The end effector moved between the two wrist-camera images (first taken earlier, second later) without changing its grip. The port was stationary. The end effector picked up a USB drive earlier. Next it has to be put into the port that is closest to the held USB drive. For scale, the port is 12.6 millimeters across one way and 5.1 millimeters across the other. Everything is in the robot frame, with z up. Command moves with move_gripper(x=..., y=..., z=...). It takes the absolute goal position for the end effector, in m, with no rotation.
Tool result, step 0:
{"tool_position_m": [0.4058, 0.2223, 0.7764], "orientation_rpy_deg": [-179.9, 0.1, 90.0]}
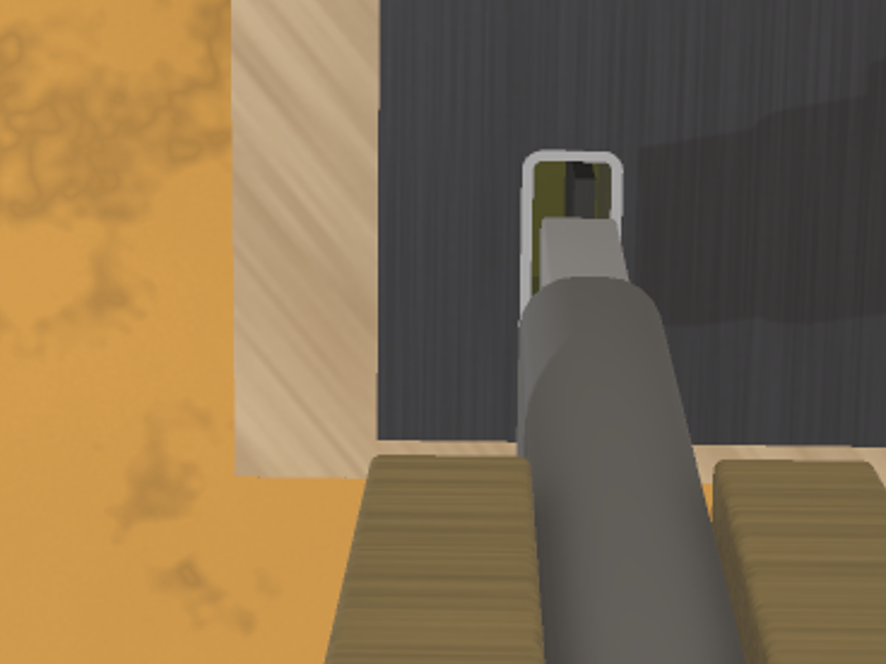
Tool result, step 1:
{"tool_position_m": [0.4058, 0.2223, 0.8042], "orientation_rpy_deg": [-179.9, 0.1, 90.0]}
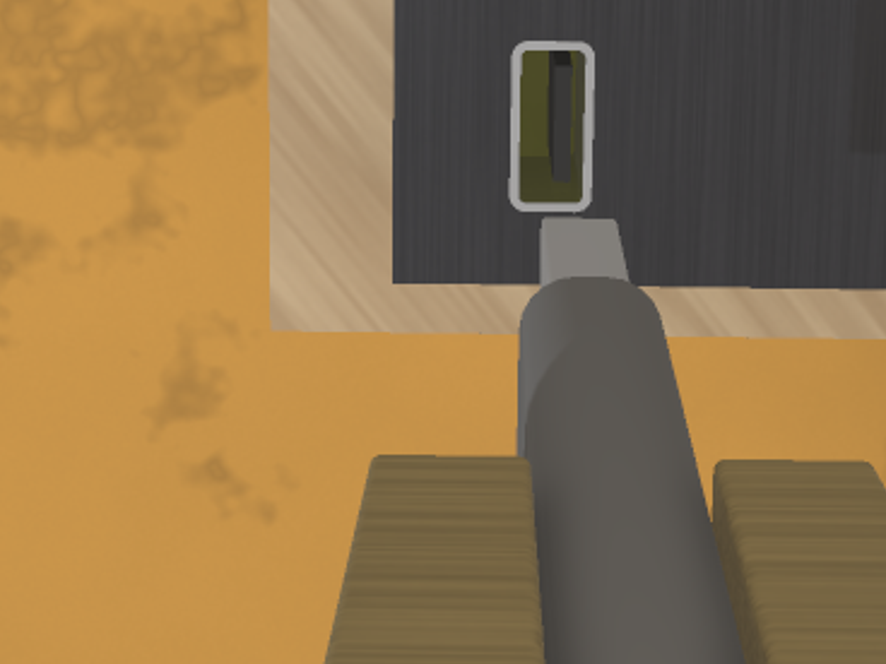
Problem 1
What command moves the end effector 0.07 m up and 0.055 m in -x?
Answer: move_gripper(x=0.3508, y=0.2223, z=0.8742)
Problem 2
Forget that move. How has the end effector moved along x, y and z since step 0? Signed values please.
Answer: [0.0000, 0.0000, 0.0278]
